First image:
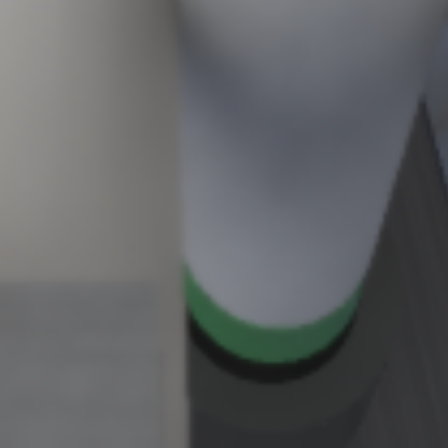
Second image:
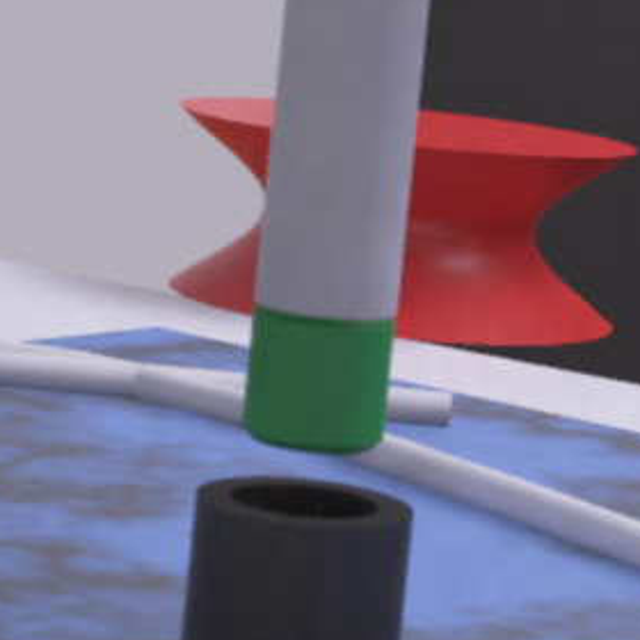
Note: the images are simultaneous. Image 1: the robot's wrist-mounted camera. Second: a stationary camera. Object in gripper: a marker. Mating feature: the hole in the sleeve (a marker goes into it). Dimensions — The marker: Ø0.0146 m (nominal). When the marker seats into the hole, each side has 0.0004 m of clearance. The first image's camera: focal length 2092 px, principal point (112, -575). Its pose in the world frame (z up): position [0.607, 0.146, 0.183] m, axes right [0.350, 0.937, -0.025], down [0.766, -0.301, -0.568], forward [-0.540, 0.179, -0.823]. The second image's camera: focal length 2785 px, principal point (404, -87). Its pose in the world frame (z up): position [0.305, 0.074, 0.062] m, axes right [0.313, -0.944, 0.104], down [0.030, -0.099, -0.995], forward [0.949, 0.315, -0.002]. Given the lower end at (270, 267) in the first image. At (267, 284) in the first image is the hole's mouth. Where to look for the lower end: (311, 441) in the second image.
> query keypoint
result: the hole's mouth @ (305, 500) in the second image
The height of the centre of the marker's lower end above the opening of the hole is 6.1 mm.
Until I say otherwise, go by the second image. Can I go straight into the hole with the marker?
Yes. It's lined up and straight, so guide it straight in.
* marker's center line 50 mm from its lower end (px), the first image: (298, 72)
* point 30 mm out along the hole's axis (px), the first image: (282, 188)
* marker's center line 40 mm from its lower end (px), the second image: (351, 51)
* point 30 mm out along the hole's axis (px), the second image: (335, 208)
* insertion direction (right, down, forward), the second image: [-0.10, 0.99, 0.00]
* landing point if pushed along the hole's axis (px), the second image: (305, 500)
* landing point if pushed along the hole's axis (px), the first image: (267, 284)

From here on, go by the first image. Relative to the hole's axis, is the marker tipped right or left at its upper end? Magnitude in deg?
0°
